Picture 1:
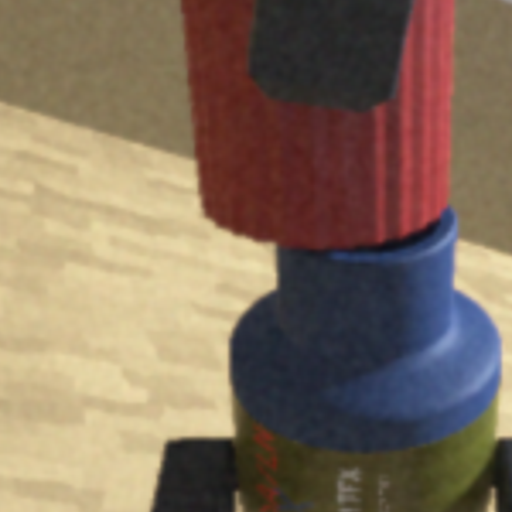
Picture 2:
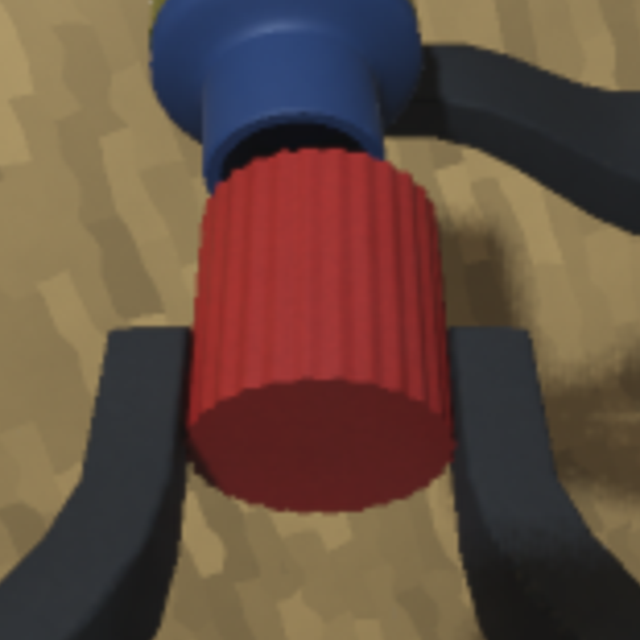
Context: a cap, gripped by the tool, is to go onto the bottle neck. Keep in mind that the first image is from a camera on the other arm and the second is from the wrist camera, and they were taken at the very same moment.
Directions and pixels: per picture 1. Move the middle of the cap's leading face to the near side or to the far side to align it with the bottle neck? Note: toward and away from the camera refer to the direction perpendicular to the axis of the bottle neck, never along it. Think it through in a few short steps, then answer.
Picture 1: leading end at (324, 196), bottle neck at (365, 216)
Picture 2: leading end at (320, 227), bottle neck at (295, 174)
Let g be the gap along the axis, d the offset away from picture 1's camera, and s the offset to the right in picture 1
s ≈ -3.9 mm
In picture 1 it looks 1.9 mm out along the axis: 0.89 g + 0.46 d + 0.01 s = 1.9
In picture 2 it looks 2.0 mm across the axis (right is positive): -0.99 d + 0.12 s = 2.0
Solving: g = 3.5 mm, d = -2.5 mm
Final answer: Far side
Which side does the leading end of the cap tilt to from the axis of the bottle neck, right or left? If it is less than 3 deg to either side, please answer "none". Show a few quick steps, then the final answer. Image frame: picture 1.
Leading end at (324, 196)
10 mm back along its center line: (321, 91)
If it were straight, that would be at (322, 94)
The difference has a component of 1.2 px left
At about 11.3 px/mm, that's 1.2 / 11.3 = 0.1 mm
Its rear end leans asin(0.1 / 10) = 1° that way, so its leading end points right
Final answer: none
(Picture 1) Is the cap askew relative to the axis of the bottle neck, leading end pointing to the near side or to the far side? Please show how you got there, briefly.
If it were straight, the cap would be seen about 63° from end-on
It's seen about 68° from end-on
Its rear end leans 68 - 63 = 5° to the far side, so its leading end points to the near side
Final answer: Near side
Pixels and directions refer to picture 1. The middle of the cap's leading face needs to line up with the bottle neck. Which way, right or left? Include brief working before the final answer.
Leading end at (324, 196), bottle neck at (365, 216)
Gap along the axis ≈ 3.5 mm
Pushed straight on, it lands at (325, 229)
Its miss has a component of 40.1 px left
Scale that way ≈ 10.4 px/mm
Offset = 40.1 / 10.4 = 3.9 mm
Final answer: Right
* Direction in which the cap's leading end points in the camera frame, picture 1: [0.01, 0.88, 0.47]
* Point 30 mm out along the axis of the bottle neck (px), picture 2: (317, 449)
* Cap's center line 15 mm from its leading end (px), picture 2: (319, 357)
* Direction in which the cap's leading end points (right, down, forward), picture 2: [-0.01, -0.74, 0.67]
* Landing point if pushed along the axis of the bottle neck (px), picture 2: (317, 200)
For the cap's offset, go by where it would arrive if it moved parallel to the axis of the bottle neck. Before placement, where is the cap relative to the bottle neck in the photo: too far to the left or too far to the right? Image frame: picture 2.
It's too far to the right.
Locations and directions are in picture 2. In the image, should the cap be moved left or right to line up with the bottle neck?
Left
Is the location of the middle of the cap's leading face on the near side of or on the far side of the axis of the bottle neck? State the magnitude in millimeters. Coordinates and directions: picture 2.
Far side, 4.1 mm
